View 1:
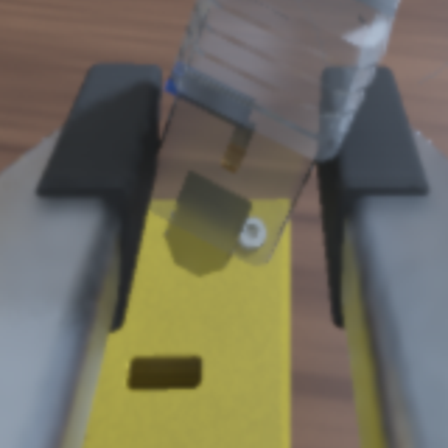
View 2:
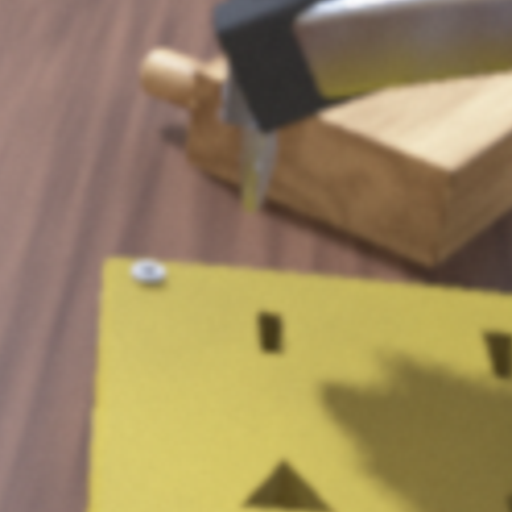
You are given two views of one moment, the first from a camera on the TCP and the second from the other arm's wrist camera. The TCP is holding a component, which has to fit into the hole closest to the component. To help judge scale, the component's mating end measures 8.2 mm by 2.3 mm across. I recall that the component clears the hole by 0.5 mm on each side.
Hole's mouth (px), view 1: [164, 372]
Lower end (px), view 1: [188, 266]
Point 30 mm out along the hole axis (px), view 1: [163, 230]
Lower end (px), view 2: [253, 209]
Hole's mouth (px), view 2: [272, 332]
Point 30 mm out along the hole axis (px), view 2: [304, 103]
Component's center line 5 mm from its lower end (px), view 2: [257, 167]
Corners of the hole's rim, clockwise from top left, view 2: [256, 310], [283, 313], [287, 354], [260, 352]
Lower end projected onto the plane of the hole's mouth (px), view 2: [238, 318]
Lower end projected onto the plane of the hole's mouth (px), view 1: [187, 333]
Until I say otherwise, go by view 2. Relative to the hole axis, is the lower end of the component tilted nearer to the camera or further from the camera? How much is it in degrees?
13 degrees nearer
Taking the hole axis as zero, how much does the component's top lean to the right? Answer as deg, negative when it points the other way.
-2
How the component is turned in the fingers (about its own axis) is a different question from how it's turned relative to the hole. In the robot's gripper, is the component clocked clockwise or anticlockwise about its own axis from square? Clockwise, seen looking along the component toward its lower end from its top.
Clockwise
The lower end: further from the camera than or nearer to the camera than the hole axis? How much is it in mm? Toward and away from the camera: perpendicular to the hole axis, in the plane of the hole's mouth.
1.9 mm further
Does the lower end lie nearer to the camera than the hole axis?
No
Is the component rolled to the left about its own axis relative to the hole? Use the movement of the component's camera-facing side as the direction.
Yes
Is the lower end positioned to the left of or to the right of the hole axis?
Left
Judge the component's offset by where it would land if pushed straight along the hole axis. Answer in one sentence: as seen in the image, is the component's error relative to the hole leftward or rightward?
Its error is leftward.
